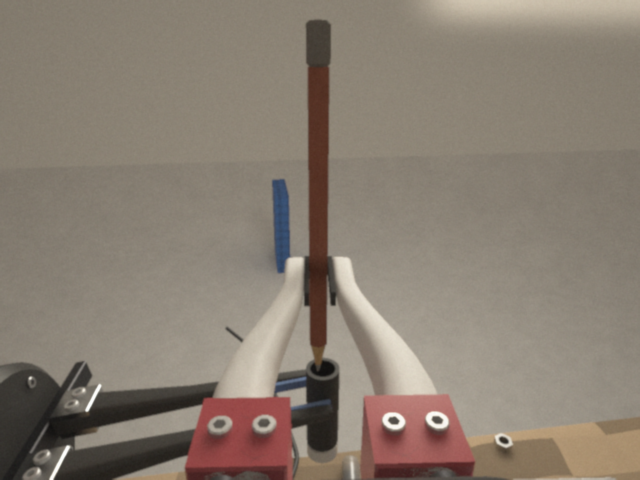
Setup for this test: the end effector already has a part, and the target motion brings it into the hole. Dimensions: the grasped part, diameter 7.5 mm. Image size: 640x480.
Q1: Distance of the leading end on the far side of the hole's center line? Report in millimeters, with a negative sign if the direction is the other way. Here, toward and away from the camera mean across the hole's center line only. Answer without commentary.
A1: -4.1
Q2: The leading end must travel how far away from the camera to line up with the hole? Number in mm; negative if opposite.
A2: 4.1
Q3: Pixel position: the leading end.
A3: (318,370)
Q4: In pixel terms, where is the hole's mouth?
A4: (322,368)
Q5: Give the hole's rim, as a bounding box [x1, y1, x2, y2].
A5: [310, 360, 335, 377]
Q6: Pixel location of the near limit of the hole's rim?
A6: (322,377)
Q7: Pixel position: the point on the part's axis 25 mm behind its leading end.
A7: (318,318)
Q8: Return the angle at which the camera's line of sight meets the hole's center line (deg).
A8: 51
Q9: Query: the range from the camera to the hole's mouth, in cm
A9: 19.8 cm
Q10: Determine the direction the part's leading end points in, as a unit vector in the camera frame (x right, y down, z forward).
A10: [0.00, 0.92, 0.40]
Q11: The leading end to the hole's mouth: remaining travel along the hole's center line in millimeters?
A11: 2.4 mm
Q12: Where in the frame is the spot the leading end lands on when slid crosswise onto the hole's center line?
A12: (322,363)
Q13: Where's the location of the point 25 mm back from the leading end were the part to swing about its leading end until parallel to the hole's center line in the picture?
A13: (318,318)
